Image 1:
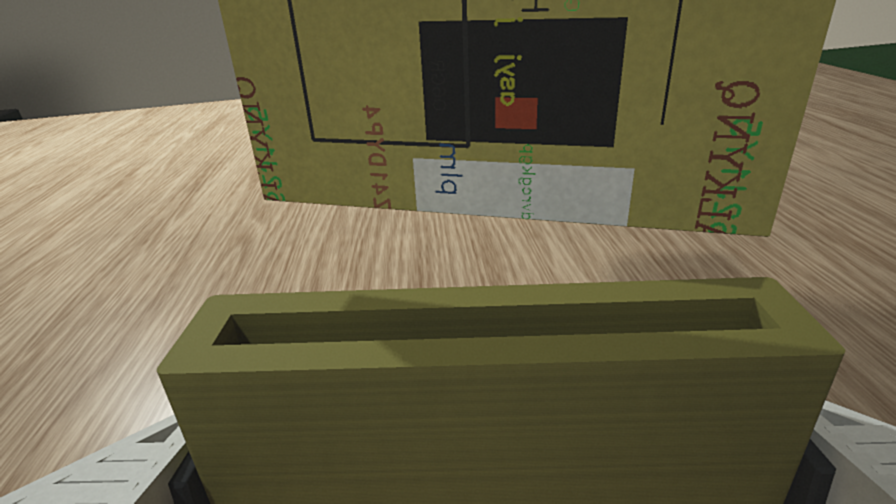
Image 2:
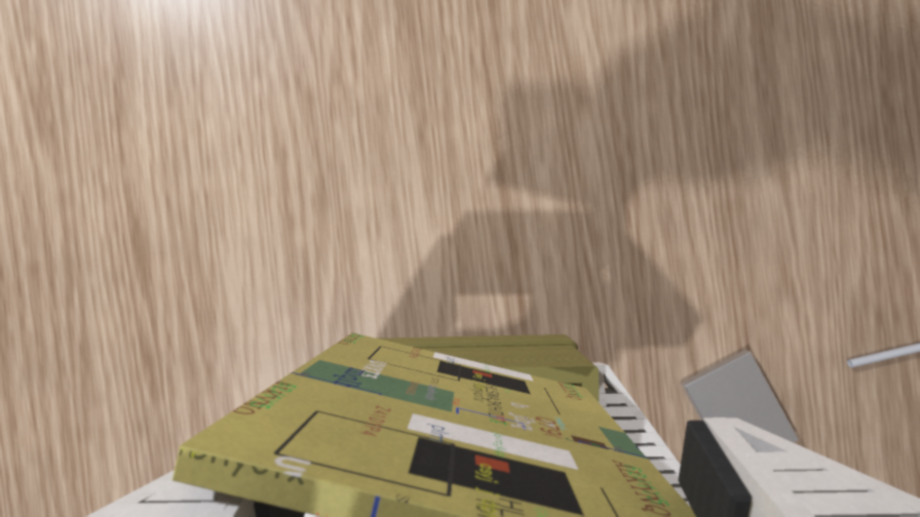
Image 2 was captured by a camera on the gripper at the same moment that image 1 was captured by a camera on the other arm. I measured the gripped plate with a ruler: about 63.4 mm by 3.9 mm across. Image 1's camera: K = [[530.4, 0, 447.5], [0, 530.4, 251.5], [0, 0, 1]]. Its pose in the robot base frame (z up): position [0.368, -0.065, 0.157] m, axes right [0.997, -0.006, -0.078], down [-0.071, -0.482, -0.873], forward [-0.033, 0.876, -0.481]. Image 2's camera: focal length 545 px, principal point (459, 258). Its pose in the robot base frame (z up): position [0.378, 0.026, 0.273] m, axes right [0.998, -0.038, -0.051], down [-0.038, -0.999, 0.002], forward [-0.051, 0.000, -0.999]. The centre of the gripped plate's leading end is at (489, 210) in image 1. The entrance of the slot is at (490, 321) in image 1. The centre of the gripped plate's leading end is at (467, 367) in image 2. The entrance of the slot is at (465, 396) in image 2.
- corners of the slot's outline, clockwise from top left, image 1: (230, 314), (754, 297), (781, 328), (211, 345)
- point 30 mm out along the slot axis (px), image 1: (488, 59)
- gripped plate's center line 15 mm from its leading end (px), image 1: (489, 91)
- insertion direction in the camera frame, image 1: [0.04, 0.87, 0.49]
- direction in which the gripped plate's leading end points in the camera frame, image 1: [0.04, 0.87, 0.49]
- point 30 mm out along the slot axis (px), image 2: (464, 430)
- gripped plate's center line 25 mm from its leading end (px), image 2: (466, 390)
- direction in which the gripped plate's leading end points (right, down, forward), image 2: [0.02, 0.00, 1.00]
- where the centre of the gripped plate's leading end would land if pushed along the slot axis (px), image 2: (467, 360)
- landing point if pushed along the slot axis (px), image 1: (490, 276)

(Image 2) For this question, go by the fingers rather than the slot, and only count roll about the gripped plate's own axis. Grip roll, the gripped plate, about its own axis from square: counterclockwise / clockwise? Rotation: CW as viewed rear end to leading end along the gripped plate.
clockwise

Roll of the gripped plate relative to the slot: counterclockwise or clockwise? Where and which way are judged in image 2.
clockwise

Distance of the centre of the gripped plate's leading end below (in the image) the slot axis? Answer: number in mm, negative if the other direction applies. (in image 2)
-10

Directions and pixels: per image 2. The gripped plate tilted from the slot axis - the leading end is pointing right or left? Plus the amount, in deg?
0 deg
